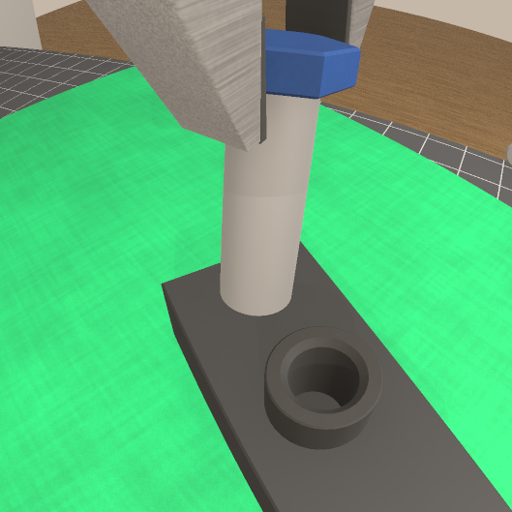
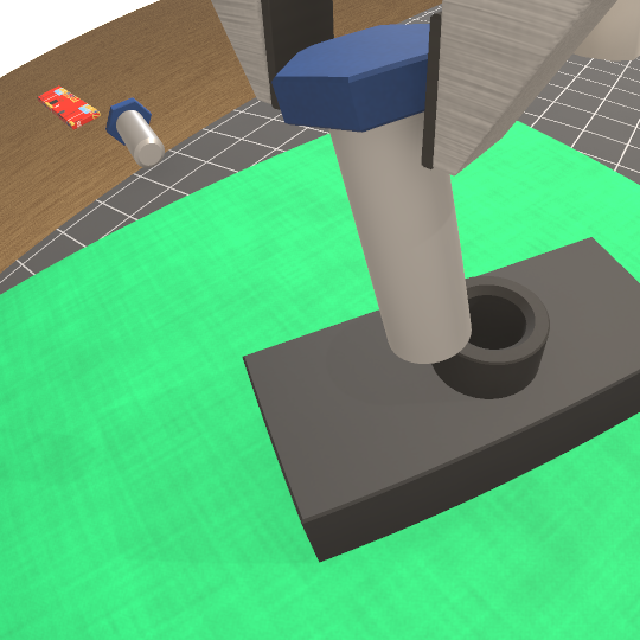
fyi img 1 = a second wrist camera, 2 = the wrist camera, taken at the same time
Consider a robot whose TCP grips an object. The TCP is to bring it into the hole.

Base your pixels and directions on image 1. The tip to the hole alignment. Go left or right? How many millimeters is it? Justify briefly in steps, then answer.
Tip at [255, 298], hole at [324, 373]
Gap along the axis ≈ 9.2 mm
Pushed straight in, it lands at [255, 323]
Its miss has a component of 73.6 px left
Scale that way ≈ 4.62 px/mm
Offset = 73.6 / 4.62 = 15.9 mm
So: 15.9 mm right

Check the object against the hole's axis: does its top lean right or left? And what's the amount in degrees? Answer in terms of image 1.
3° right

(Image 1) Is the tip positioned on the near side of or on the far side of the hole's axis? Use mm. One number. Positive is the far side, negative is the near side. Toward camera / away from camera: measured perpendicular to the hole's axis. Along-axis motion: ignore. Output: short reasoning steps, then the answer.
Image 1: tip at [255, 298], hole at [324, 373]
Image 2: tip at [430, 339], hole at [491, 315]
Let g be the gap along the axis, d the offset away from image 1's camera, and s the offset to the right in image 1
s ≈ -15.9 mm
In image 1 it looks 12.0 mm out along the axis: 0.5 g + 0.85 d + 0.14 s = 12.0
In image 2 it looks -5.9 mm out along the axis: 0.69 g - 0.06 d + 0.72 s = -5.9
Solving: g = 9.0 mm, d = 11.4 mm
So: 11.4

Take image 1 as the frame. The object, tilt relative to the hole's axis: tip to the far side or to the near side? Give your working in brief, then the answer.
If it were straight, the object would be seen about 39° from end-on
It's seen about 49° from end-on
Its top leans 49 - 39 = 10° to the far side, so its tip points to the near side
So: Near side
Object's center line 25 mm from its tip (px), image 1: [264, 191]
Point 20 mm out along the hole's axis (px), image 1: [337, 316]
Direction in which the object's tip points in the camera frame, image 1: [-0.09, 0.81, 0.58]
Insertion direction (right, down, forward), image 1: [-0.02, 0.70, 0.71]
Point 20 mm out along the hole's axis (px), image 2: [502, 241]
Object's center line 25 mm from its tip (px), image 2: [406, 222]
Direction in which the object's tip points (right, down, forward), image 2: [0.22, 0.73, 0.65]
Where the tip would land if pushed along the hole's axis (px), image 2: [429, 370]

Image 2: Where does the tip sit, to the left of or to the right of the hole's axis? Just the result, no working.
Left

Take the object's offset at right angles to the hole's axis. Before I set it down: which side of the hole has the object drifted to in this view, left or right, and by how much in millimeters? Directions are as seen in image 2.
Left, 11.1 millimeters
